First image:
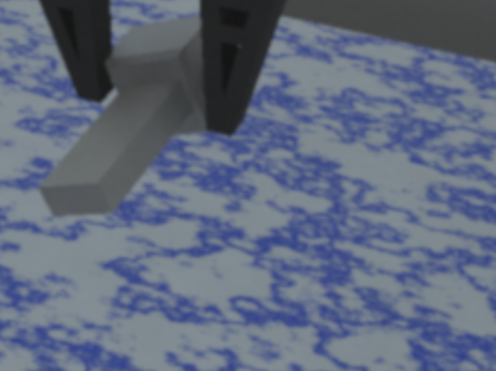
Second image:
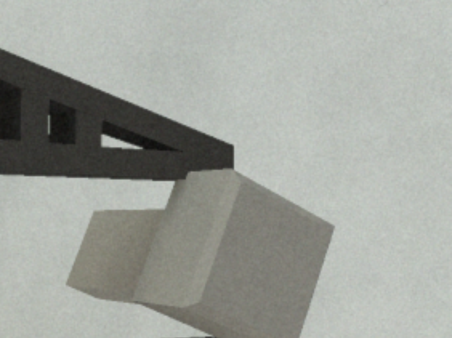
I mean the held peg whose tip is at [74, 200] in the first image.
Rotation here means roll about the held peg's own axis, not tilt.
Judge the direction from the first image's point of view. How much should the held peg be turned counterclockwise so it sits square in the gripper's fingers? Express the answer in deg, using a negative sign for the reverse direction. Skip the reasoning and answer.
-22.3
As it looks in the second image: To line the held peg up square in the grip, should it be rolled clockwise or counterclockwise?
counterclockwise
